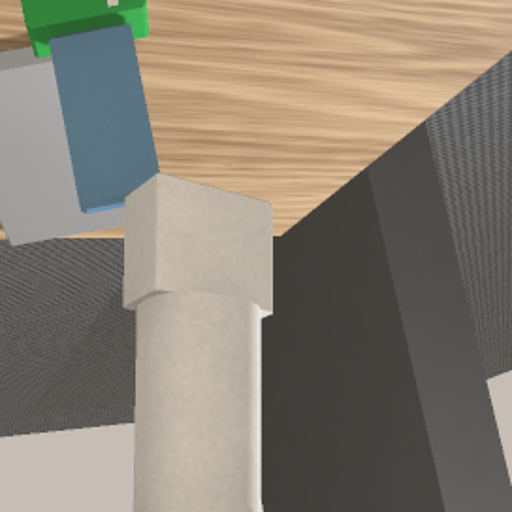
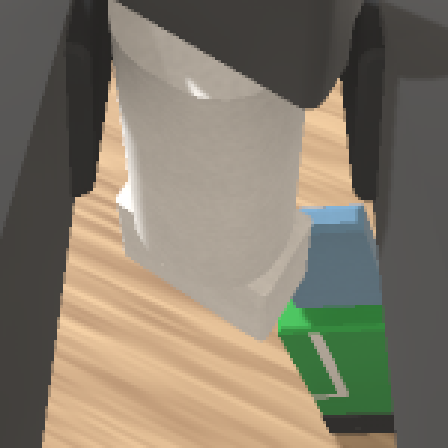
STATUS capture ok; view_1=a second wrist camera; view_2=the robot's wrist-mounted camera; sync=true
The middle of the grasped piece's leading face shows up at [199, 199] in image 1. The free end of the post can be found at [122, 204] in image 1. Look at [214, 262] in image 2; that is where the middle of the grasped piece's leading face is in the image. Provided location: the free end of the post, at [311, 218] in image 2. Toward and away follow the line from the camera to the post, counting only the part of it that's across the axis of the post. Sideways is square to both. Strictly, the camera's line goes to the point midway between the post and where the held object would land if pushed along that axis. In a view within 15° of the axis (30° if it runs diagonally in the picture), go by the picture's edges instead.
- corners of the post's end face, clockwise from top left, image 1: [86, 209], [158, 195], [159, 199], [87, 213]
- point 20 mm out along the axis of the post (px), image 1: [150, 347]
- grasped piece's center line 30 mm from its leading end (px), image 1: [197, 431]
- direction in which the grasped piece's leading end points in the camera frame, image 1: [0.01, -0.99, 0.13]
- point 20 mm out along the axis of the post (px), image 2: [279, 141]
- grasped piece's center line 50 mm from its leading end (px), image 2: [211, 38]
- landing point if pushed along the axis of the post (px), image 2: [221, 274]
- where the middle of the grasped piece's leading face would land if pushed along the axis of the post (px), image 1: [194, 172]

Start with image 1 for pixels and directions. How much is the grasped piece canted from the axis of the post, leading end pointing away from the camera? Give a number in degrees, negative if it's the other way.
0.9

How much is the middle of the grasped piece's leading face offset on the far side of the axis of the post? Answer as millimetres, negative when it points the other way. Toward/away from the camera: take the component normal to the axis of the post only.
-5.1

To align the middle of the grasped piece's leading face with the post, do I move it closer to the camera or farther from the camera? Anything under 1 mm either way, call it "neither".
farther

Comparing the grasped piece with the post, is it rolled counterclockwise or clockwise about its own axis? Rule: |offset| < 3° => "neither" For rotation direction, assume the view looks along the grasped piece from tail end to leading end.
clockwise

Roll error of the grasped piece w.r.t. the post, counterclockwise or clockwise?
clockwise

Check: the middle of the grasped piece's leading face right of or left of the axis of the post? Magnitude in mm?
right, 10.1 mm

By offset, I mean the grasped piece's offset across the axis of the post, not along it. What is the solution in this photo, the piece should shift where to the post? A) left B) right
A

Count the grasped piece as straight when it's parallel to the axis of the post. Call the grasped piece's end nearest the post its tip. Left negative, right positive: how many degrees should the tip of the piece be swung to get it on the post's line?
-11.6°

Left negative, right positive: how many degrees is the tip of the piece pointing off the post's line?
11.6°

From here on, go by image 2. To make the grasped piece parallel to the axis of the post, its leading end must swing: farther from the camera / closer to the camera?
closer

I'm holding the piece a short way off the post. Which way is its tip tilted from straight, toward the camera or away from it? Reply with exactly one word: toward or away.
away

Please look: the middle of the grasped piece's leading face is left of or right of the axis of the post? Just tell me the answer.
left

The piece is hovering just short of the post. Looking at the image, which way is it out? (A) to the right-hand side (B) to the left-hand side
B
